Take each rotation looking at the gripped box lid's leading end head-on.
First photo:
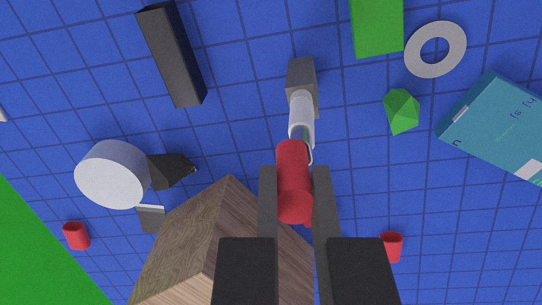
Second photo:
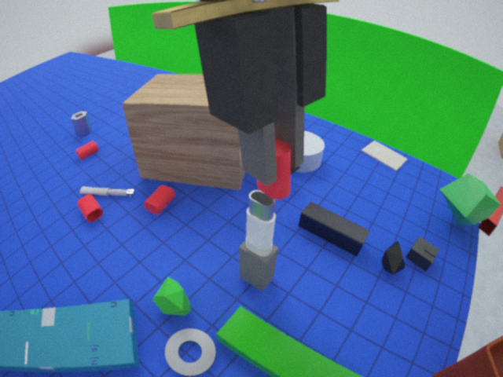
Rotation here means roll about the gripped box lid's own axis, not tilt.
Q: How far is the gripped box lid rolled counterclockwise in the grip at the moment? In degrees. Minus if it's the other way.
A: -2
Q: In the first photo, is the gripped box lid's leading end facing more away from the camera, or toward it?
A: Away
